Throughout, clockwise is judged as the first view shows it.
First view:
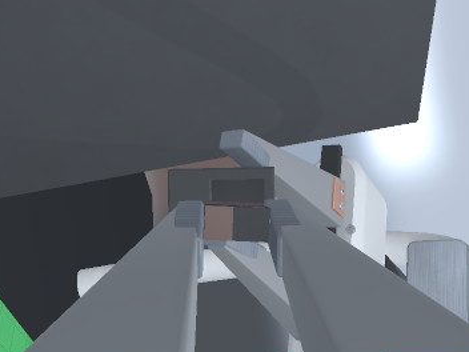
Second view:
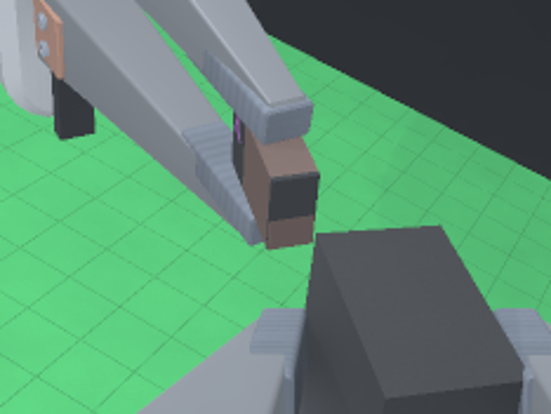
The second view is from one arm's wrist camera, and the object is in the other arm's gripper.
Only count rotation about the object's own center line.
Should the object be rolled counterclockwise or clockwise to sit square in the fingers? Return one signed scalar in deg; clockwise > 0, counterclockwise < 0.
-4

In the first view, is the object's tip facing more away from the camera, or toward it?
Away
